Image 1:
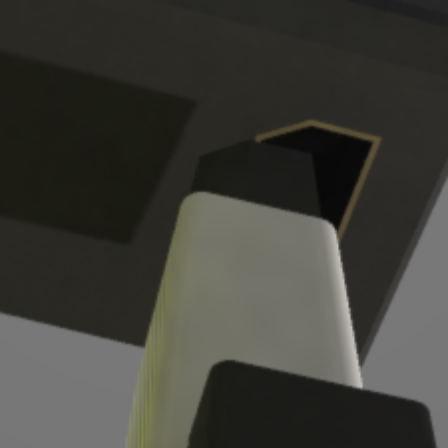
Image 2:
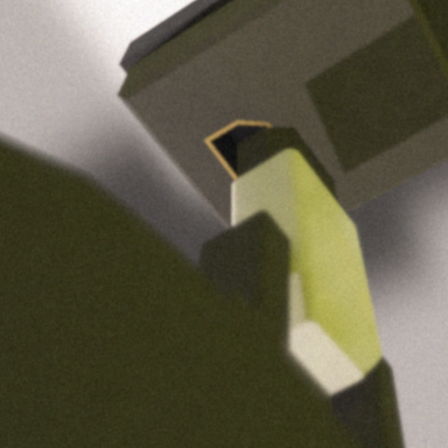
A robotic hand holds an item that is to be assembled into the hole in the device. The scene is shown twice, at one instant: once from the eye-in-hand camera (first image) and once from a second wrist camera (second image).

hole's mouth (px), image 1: [293, 206]
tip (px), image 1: [235, 226]
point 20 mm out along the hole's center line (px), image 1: [298, 326]
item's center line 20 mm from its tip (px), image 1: [231, 346]
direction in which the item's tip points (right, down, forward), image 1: [0.05, -0.34, 0.94]
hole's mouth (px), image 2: [263, 167]
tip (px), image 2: [291, 168]
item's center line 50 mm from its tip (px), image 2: [310, 335]
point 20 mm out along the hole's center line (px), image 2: [261, 215]
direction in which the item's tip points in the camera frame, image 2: [-0.12, -0.66, 0.74]
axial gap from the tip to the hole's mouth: 6.9 mm
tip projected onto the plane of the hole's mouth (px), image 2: [291, 153]
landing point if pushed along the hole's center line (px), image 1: [236, 190]

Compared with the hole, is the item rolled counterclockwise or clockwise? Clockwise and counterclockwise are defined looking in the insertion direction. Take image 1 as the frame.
counterclockwise

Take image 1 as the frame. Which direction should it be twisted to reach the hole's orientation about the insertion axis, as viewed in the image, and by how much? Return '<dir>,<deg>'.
clockwise,2

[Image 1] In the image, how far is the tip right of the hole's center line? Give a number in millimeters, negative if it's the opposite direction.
-6.7

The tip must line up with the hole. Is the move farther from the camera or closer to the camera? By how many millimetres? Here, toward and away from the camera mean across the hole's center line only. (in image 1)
farther, 2.1 mm

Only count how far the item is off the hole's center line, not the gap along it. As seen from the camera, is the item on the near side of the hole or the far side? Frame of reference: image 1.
near

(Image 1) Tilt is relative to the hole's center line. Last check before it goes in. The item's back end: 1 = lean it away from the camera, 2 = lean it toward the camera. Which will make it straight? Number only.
1

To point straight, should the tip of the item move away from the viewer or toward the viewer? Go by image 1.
toward

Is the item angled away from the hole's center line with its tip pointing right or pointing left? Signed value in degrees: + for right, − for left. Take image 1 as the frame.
-1
